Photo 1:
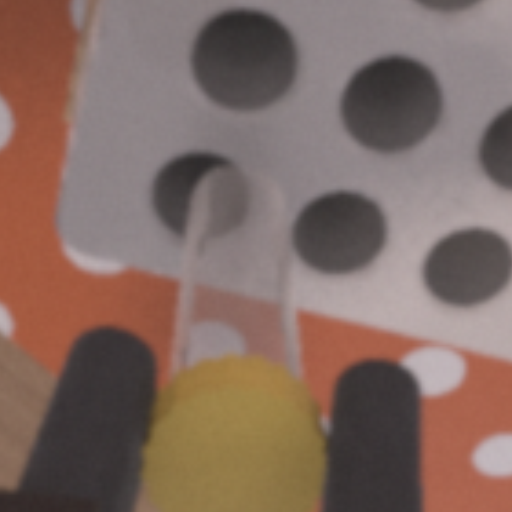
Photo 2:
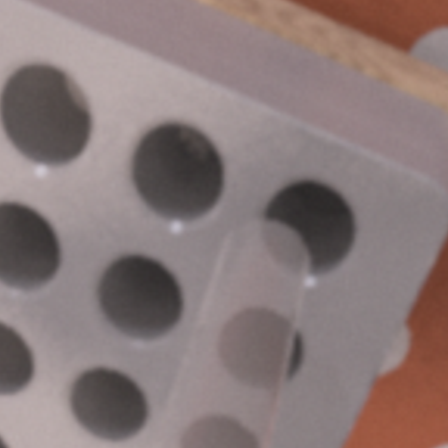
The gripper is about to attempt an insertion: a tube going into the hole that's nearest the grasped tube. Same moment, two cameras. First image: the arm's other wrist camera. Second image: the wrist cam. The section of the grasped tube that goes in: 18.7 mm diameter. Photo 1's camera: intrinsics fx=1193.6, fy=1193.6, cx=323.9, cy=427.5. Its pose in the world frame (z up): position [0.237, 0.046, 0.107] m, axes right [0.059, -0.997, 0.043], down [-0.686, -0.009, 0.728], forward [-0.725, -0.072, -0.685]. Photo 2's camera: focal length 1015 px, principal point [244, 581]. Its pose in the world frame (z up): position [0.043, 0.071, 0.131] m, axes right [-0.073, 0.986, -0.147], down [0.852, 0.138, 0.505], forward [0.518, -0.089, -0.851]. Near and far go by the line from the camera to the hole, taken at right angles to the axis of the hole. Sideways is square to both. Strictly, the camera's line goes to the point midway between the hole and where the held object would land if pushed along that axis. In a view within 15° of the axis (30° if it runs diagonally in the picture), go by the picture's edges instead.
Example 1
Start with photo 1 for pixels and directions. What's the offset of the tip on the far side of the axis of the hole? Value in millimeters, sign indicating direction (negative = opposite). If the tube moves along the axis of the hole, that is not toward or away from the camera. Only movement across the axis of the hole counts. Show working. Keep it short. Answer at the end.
Photo 1: tip at [237, 209], hole at [201, 201]
Photo 2: tip at [266, 258], hole at [307, 232]
Let g be the gap along the axis, d the offset away from photo 1's camera, and s the offset to the right in photo 1
s ≈ 7.2 mm
In photo 1 it looks 1.5 mm out along the axis: 0.49 g + 0.87 d - 0.03 s = 1.5
In photo 2 it looks 8.2 mm out along the axis: 0.34 g - 0.89 d + 0.31 s = 8.2
Solving: g = 9.2 mm, d = -3.2 mm
Answer: -3.2
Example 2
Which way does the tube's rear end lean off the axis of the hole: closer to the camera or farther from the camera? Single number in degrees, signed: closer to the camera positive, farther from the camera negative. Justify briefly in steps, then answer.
Tip at [237, 209]
50 mm back along its center line: [237, 311]
If it were straight, that would be at [246, 361]
The difference has a component of 46.8 px closer to the camera
At about 5.02 px/mm, that's 46.8 / 5.02 = 9.3 mm
Its rear end leans asin(9.3 / 50) = 11° that way, so its tip points farther from the camera
Answer: 11
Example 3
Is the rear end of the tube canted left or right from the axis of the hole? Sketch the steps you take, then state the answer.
Tip at [237, 209]
50 mm back along its center line: [237, 311]
If it were straight, that would be at [246, 361]
The difference has a component of 8.3 px left
At about 6.17 px/mm, that's 8.3 / 6.17 = 1.3 mm
Its rear end leans asin(1.3 / 50) = 1° that way, so its tip points right
Answer: Left
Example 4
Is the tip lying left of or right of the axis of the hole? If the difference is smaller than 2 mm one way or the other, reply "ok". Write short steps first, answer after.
Tip at [237, 209], hole at [201, 201]
Gap along the axis ≈ 9.2 mm
Pushed straight in, it lands at [236, 186]
Its miss has a component of 35.5 px right
Scale that way ≈ 4.94 px/mm
Offset = 35.5 / 4.94 = 7.2 mm
Answer: Right
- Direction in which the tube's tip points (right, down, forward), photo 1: [-0.06, -0.49, 0.87]
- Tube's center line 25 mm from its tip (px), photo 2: [246, 326]
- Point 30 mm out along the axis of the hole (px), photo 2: [284, 283]
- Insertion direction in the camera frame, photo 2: [0.19, -0.60, 0.78]
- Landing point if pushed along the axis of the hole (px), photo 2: [273, 243]
